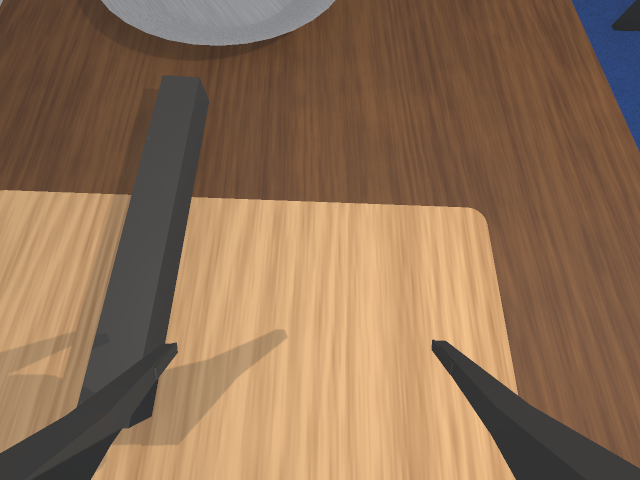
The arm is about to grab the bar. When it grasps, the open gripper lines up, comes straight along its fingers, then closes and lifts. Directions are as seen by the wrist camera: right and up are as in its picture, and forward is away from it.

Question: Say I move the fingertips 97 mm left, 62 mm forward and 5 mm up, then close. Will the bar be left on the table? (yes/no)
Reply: no
